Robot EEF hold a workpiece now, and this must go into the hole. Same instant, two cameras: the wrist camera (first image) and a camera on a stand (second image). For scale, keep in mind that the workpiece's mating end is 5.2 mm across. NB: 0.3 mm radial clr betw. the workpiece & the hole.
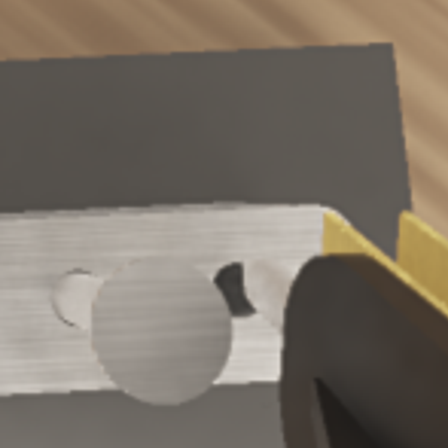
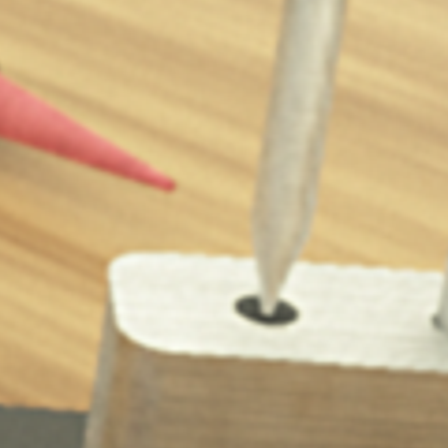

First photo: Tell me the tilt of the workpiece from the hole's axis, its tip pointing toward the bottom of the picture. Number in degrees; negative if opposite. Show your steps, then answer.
Tip at (246, 260)
10 mm back along its center line: (279, 293)
If it were straight, that would be at (280, 265)
The difference has a component of 27.6 px toward the bottom of the picture
At about 10.61 px/mm, that's 27.6 / 10.61 = 2.6 mm
Its back end leans asin(2.6 / 10) = 15° that way, so its tip points toward the top of the picture
Answer: -15
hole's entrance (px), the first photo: (239, 290)
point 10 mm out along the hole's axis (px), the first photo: (272, 298)
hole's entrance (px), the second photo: (266, 310)
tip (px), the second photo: (266, 313)
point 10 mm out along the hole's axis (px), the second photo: (285, 207)
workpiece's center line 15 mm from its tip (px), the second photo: (293, 140)
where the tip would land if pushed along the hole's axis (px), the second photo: (264, 327)
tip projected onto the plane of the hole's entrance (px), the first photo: (241, 259)
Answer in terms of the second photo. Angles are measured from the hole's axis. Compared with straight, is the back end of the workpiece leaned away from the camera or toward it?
Away from the camera
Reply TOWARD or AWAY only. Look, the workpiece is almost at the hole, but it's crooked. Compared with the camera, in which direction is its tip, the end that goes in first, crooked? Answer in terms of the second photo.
TOWARD
